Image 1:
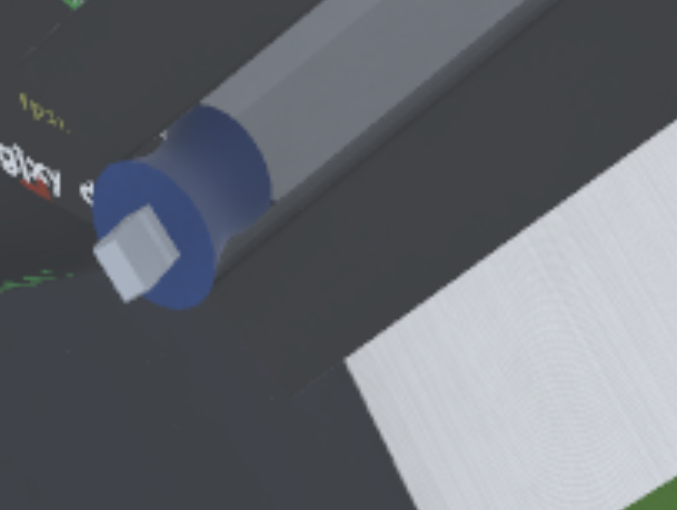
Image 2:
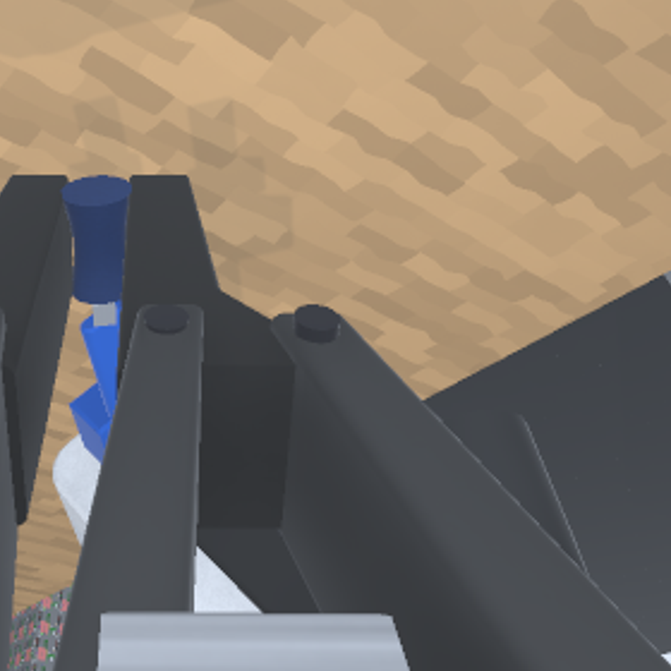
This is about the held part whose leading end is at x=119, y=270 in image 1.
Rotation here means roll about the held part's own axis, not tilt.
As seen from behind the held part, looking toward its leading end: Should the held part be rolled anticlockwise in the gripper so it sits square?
No
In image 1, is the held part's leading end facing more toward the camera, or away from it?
Toward
